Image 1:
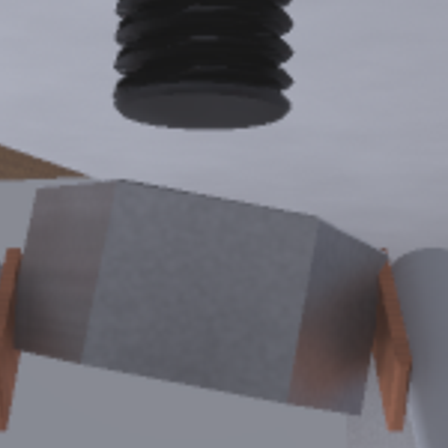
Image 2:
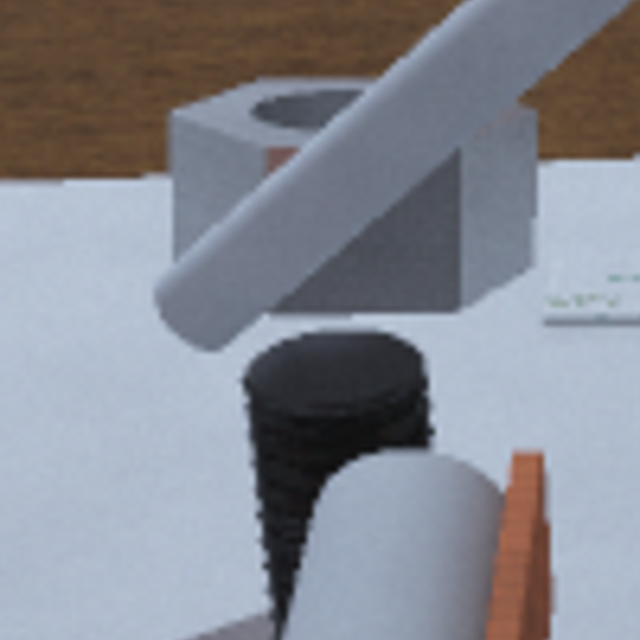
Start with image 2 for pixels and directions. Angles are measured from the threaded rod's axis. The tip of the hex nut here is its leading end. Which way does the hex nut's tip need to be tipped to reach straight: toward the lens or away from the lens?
Away from the lens, by 9°.
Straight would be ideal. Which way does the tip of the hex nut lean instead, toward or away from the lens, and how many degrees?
Toward the lens, 9°
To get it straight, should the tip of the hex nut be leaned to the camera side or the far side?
Lean it 9° to the far side.
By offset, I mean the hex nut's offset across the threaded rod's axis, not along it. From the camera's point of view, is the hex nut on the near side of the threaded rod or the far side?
The near side.
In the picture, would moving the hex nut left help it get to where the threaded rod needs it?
Yes
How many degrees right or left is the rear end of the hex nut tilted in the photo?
5° right.
